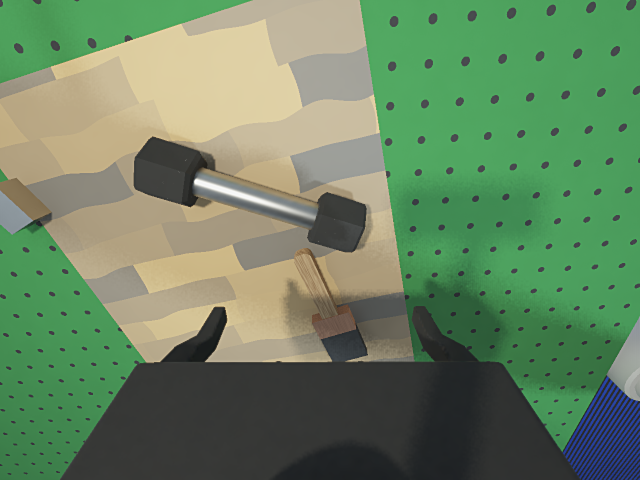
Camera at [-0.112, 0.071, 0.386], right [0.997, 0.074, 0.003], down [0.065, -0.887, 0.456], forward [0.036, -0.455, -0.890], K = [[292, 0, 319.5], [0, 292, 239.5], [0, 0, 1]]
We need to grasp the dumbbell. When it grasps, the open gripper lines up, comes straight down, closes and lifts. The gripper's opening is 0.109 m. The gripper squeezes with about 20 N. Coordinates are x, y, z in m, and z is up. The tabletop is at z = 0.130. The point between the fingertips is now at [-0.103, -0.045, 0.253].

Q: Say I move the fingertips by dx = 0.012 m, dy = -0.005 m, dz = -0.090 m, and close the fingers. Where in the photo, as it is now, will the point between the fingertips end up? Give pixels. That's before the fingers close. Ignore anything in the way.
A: [332, 248]

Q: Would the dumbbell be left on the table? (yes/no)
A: yes

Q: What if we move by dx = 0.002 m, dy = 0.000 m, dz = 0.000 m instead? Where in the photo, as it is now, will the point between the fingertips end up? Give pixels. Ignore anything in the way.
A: [323, 314]

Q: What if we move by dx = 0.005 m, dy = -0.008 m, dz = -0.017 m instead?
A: [326, 305]
